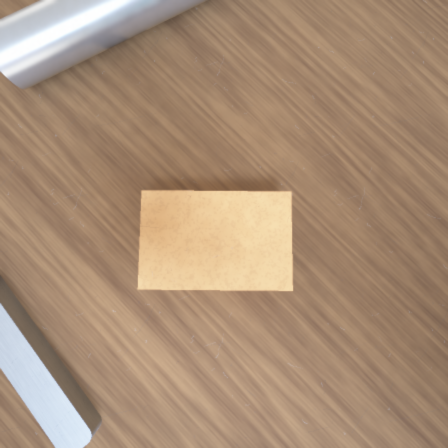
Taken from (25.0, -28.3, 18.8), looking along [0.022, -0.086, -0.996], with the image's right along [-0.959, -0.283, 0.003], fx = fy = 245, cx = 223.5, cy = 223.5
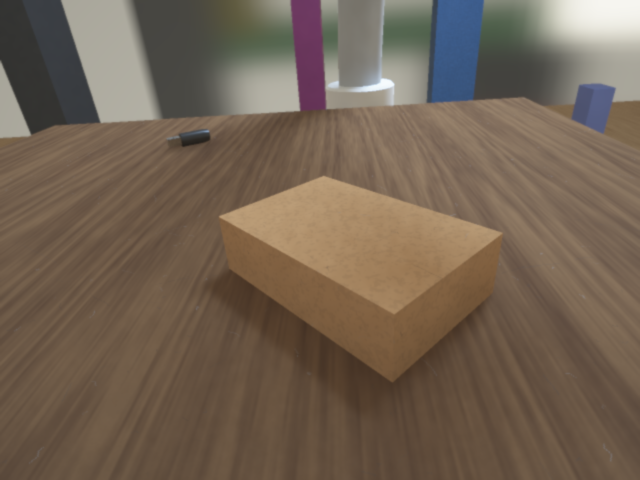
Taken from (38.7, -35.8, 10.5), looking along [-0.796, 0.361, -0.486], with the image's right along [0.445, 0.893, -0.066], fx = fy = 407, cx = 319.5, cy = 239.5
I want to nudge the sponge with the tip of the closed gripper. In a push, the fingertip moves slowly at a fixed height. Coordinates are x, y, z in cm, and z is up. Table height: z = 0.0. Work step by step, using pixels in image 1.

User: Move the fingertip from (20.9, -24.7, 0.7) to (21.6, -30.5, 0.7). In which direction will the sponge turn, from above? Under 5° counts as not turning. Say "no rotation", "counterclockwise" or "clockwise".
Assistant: Center of mass: (216, 240)
Path: (263, 310) to (275, 229)
Looking along the push, its line passes 4.2 cm right of the center of mass.
Pushing on the right turns it counterclockwise.
Answer: counterclockwise
